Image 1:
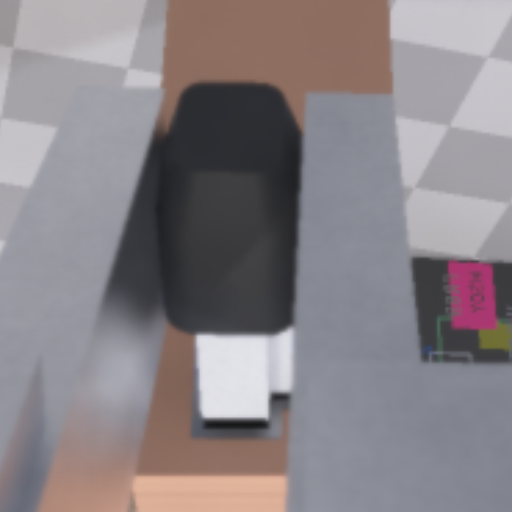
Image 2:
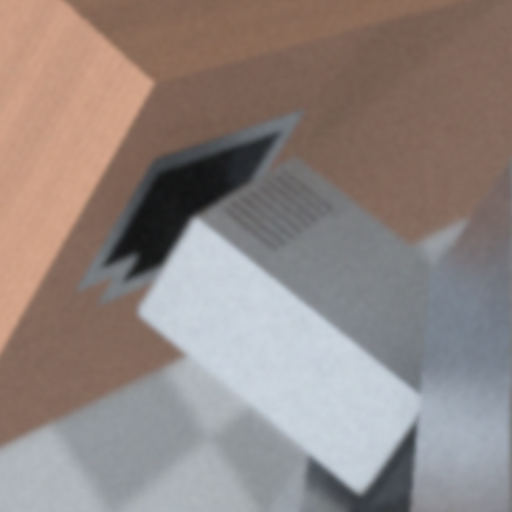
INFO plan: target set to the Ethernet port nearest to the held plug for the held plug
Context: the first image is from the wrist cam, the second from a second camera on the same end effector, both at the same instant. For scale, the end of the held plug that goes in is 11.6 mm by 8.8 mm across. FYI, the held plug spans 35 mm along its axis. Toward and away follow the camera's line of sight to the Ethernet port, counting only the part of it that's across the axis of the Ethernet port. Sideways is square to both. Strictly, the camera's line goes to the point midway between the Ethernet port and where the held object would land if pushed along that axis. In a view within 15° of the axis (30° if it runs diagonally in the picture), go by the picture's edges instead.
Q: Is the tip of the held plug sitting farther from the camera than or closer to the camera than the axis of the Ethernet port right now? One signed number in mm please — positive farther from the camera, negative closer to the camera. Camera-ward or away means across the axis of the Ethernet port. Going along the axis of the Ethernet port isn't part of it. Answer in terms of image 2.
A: -0.6
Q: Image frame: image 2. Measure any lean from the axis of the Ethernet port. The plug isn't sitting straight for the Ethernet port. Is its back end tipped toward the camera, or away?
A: Away
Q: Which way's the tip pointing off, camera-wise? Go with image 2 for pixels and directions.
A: Toward the camera.
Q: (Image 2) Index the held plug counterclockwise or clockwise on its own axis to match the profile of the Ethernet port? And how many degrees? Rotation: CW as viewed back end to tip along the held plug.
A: 1 degree counterclockwise
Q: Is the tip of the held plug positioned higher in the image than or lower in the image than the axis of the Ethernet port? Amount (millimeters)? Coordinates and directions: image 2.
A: 0.5 mm lower
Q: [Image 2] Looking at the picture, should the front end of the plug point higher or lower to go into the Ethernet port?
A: higher
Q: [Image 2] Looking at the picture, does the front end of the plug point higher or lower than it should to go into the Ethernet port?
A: lower
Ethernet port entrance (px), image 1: (238, 377)
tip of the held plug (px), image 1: (238, 372)
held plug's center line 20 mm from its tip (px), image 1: (233, 241)
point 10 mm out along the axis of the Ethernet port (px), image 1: (235, 328)
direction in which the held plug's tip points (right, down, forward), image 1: [-0.04, 0.69, 0.72]
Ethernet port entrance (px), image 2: (194, 196)
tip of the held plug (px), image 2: (217, 229)
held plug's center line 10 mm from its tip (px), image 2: (363, 346)
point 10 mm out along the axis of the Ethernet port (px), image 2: (326, 318)
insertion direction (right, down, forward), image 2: [-0.73, -0.62, 0.28]
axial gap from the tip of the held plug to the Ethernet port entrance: 2.4 mm
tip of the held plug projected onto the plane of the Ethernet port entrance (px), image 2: (185, 200)
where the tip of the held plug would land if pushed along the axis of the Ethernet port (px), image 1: (238, 384)
